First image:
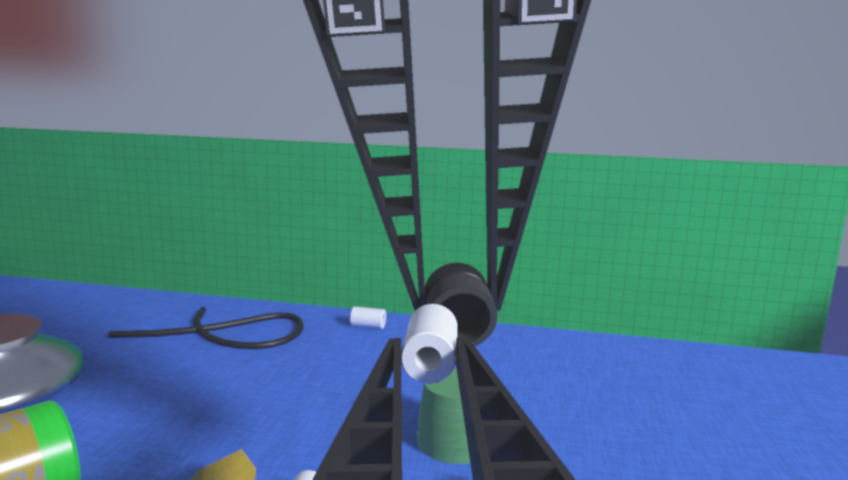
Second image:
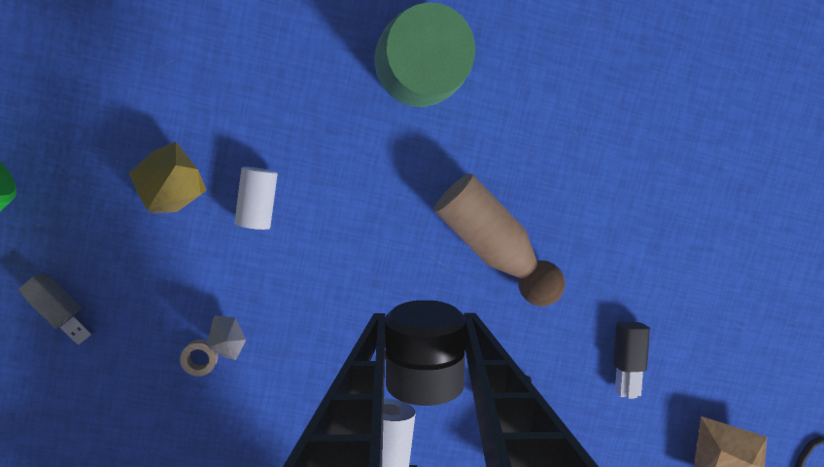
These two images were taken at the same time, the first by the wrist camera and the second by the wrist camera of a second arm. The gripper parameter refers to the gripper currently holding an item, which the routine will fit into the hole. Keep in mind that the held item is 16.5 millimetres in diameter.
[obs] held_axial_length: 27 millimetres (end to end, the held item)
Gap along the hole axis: 7.8 mm
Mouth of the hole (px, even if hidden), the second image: [425, 383]
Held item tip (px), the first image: [432, 327]
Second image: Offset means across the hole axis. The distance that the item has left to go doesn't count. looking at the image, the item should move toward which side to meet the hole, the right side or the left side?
the right side
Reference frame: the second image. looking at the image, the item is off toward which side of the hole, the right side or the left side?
the left side
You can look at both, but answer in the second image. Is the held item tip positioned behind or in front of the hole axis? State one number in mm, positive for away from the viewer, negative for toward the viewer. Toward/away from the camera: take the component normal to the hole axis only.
-2.0
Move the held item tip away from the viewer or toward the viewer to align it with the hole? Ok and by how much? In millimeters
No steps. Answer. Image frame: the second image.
Away, 2.0 mm
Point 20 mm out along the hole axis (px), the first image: [470, 347]
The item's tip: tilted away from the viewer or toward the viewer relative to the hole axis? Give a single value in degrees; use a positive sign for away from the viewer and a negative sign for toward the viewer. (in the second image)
9
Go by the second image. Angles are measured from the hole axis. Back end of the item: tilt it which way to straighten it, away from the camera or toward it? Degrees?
Away from the camera, 9°
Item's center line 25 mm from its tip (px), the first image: [428, 356]
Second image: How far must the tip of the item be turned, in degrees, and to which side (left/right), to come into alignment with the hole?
7 degrees, left
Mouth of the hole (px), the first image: [462, 318]
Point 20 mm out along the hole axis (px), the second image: [424, 438]
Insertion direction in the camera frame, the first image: [-0.07, -0.35, 0.94]
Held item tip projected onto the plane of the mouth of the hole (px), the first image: [431, 316]
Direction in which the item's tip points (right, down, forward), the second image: [0.12, -0.98, -0.13]
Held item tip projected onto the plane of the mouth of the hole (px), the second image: [389, 387]
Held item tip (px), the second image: [389, 409]
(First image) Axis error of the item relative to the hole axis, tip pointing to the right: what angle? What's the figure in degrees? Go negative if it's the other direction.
6
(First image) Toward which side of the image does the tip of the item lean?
Right
